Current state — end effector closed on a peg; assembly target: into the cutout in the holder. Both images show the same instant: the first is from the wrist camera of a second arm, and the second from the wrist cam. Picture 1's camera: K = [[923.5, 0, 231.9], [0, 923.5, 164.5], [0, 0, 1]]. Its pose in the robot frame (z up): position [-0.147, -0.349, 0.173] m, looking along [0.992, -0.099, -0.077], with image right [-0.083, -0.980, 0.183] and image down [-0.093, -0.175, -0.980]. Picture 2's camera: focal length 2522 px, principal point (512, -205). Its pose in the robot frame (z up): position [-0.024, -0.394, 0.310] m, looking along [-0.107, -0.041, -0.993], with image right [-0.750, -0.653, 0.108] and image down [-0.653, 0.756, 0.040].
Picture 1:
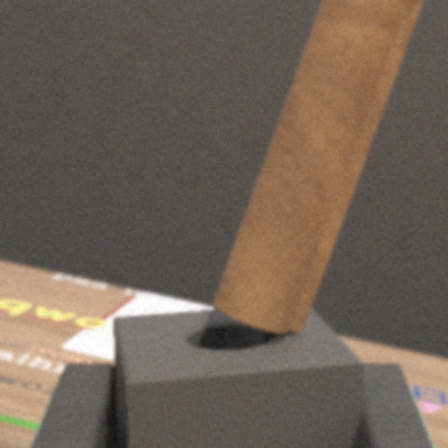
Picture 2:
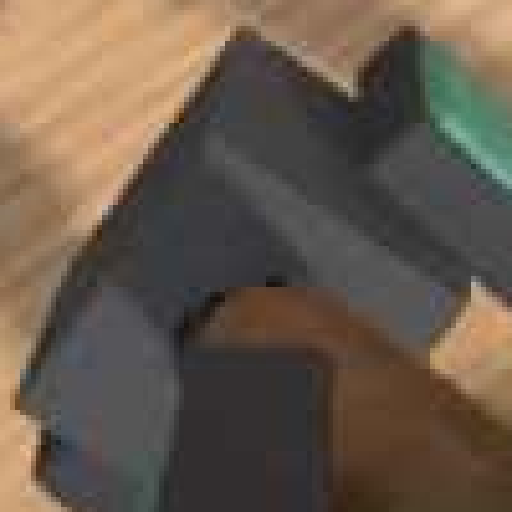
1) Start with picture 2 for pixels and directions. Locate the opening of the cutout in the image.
(238, 358)
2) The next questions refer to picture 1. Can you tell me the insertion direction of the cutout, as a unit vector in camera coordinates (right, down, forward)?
[0.02, 0.99, 0.14]
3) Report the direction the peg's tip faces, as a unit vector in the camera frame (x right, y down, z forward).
[-0.34, 0.94, 0.05]
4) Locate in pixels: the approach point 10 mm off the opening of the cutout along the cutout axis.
(226, 243)
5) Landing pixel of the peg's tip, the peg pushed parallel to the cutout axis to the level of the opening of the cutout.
(251, 336)
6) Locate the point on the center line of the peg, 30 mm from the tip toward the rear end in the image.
(349, 46)
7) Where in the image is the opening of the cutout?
(227, 335)
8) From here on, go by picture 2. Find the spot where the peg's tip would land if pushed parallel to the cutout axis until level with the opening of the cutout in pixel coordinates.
(269, 337)
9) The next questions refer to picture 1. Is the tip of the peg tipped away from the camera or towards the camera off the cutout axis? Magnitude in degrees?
Towards, 5.1°
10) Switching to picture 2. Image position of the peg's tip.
(266, 352)
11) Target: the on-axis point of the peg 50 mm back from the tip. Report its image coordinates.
(390, 495)
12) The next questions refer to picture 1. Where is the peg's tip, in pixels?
(251, 316)
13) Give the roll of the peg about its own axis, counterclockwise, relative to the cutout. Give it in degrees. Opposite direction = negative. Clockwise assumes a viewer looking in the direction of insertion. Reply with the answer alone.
2.9
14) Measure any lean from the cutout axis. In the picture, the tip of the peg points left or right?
left
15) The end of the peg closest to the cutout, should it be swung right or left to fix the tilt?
It should be swung right.
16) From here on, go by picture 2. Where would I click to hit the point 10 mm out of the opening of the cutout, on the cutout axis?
(222, 430)
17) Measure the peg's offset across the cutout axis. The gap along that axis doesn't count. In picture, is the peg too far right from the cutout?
Yes
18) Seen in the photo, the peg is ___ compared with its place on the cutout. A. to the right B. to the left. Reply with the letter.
A
